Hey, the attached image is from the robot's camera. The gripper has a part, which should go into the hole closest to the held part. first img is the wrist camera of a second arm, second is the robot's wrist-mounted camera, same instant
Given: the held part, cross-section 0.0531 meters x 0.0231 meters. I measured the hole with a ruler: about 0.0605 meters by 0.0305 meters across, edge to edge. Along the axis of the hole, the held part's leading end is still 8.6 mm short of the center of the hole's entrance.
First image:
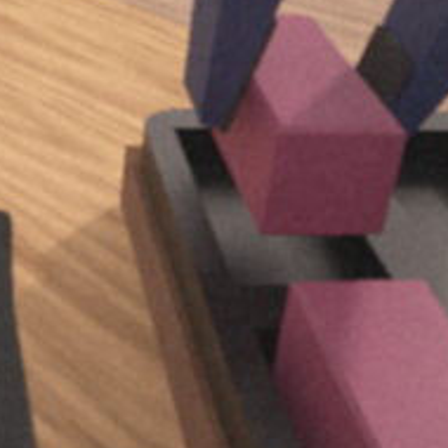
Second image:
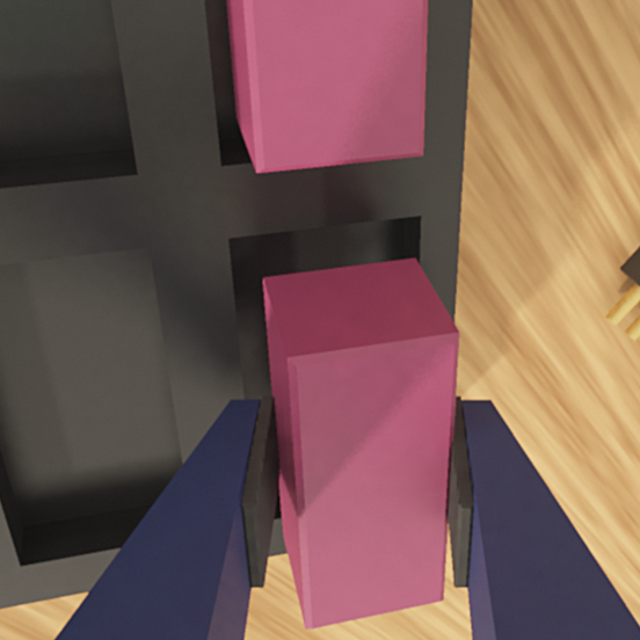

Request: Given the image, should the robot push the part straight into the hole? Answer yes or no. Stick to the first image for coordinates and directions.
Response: Yes. It's lined up and straight, so guide it straight in.
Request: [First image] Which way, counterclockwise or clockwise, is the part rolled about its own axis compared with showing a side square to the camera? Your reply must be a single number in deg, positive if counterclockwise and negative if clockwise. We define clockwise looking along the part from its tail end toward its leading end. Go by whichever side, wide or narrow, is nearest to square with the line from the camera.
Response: +21
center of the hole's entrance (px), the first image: (271, 196)
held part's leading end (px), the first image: (280, 164)
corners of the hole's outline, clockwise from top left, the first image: (172, 127), (298, 128), (395, 282), (235, 285)
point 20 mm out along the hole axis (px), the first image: (286, 110)
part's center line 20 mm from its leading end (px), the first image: (296, 75)
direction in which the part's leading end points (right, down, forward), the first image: [-0.08, 0.89, 0.46]
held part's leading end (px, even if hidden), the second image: (342, 404)
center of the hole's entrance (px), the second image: (332, 382)
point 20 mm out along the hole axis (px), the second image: (359, 457)
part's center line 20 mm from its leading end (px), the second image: (372, 486)
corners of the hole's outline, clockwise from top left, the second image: (228, 238), (421, 215), (412, 494), (256, 522)
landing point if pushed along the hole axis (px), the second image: (331, 374)
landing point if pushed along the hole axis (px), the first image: (273, 200)
